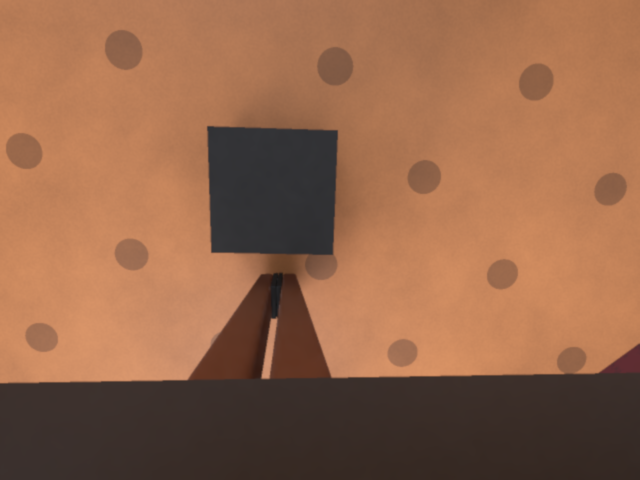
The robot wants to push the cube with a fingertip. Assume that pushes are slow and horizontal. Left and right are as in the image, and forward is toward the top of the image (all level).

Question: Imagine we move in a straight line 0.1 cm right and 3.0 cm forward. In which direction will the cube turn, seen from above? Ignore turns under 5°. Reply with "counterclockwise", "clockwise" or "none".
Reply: none
